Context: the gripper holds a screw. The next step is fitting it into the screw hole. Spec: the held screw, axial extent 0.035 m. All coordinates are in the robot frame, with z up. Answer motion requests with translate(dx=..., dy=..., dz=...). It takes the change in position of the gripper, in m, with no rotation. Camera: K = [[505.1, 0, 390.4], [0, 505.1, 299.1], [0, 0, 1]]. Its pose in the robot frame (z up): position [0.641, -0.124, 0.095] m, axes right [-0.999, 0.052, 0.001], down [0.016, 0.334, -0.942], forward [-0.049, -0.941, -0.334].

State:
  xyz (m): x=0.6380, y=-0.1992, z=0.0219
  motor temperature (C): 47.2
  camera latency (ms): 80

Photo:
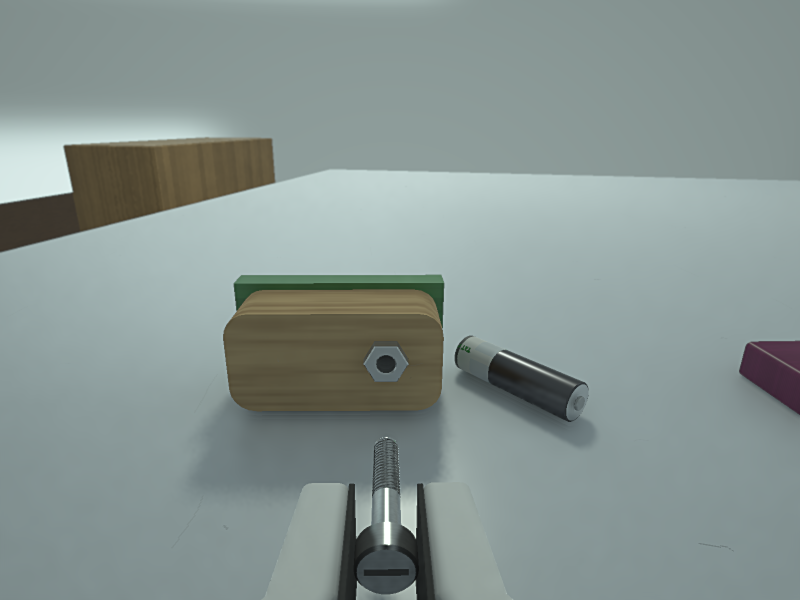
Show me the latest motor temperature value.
47.2 C
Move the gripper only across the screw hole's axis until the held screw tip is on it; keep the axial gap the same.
translate(dx=0.0000, dy=0.0000, dz=0.0000)
